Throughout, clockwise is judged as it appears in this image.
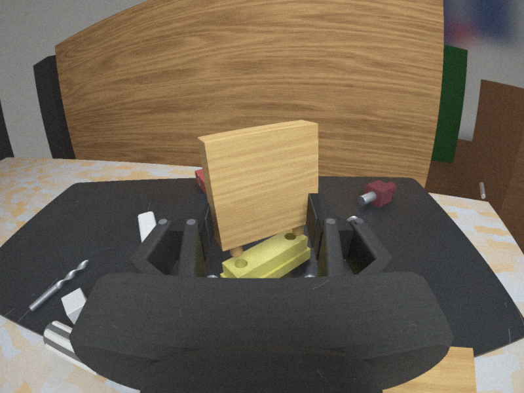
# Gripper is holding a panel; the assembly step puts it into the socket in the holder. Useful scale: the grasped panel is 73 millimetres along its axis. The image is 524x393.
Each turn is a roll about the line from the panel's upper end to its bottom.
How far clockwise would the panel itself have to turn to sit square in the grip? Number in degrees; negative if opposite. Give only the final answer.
+25
